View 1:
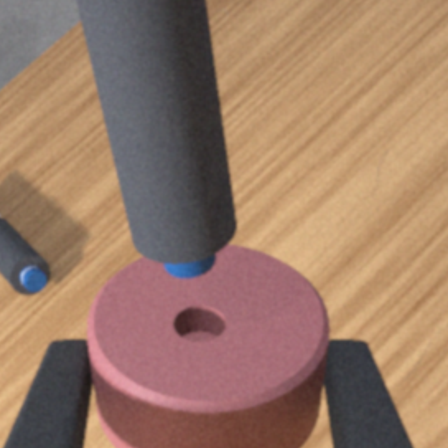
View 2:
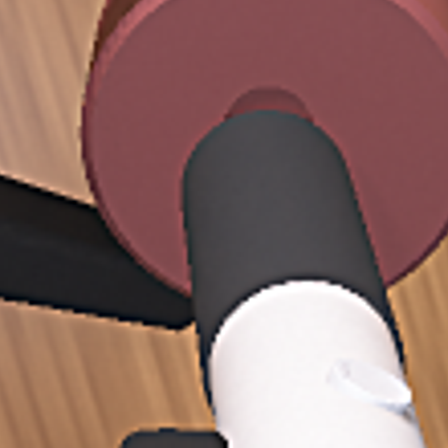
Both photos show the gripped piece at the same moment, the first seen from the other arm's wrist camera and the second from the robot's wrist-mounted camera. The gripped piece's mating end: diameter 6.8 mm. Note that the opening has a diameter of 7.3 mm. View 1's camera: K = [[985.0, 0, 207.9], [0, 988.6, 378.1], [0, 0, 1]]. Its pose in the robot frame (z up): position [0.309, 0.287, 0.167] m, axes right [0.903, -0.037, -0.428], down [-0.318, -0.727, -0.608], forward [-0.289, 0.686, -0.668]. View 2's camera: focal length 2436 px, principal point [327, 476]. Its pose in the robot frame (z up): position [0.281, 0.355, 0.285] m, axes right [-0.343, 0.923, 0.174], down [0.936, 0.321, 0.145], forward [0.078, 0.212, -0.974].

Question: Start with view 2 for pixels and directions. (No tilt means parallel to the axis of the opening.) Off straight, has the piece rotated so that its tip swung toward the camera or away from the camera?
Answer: Away from the camera

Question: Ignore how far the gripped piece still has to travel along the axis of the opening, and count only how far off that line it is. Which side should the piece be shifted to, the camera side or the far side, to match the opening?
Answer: The far side, 1 mm.

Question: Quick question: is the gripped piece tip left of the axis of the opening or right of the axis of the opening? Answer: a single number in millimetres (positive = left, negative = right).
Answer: 0
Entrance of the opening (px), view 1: [199, 323]
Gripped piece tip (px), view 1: [190, 262]
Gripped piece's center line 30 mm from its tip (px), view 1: [149, 40]
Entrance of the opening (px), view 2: [268, 127]
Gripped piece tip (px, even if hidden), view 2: [261, 171]
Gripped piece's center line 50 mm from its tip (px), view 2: [317, 436]
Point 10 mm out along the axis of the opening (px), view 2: [267, 178]
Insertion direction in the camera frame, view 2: [-0.01, -0.53, 0.85]
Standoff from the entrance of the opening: 12 mm
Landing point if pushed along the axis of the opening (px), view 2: [263, 111]
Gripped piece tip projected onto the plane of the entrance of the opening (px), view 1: [191, 328]
